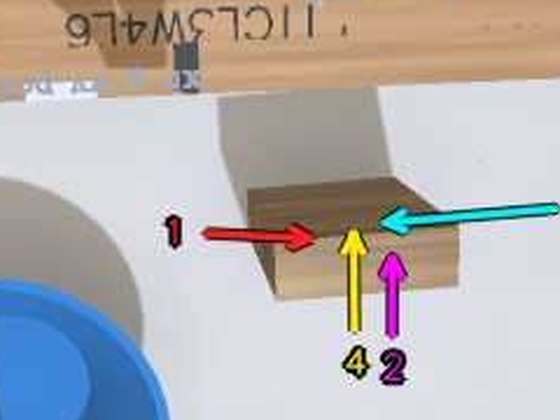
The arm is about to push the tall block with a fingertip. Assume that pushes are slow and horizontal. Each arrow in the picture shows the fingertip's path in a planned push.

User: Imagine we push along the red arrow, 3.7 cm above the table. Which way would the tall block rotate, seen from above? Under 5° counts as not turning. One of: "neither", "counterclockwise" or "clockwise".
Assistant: neither

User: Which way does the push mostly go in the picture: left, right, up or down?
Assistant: right

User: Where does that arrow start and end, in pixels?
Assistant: From (207, 233) to (309, 238)
